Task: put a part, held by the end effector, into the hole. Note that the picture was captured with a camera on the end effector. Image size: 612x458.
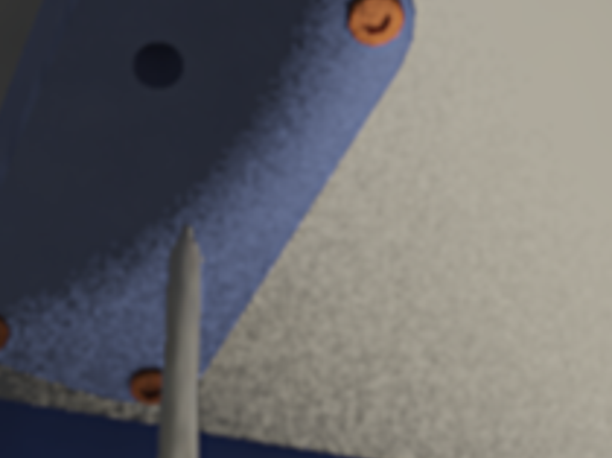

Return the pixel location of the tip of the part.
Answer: [186, 224]
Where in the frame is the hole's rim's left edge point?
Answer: [132, 65]
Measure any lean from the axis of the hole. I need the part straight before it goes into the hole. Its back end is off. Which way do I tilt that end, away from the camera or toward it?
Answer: Toward the camera.
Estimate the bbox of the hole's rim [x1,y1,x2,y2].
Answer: [132, 41, 184, 89]
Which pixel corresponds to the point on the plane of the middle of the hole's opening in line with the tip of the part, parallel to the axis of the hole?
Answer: [185, 97]
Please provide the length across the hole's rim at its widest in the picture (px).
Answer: 52 px
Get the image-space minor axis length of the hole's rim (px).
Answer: 47 px
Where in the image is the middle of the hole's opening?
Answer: [158, 66]
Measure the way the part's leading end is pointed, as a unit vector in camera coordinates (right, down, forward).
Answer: [0.04, -0.78, 0.62]
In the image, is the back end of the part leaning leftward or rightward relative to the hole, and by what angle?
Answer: Leftward, 2°
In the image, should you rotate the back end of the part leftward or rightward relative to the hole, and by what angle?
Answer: Rightward, 2°
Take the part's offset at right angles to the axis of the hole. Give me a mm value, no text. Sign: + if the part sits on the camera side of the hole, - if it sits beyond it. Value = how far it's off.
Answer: -3.3
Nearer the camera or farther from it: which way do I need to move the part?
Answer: Nearer the camera.
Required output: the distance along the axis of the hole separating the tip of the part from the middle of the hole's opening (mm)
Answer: 20.6 mm
